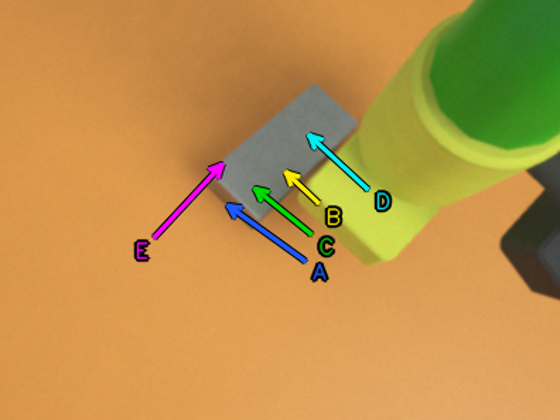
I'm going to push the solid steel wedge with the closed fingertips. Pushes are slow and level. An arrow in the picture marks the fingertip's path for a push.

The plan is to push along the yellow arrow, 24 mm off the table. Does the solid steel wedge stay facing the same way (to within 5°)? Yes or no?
Yes
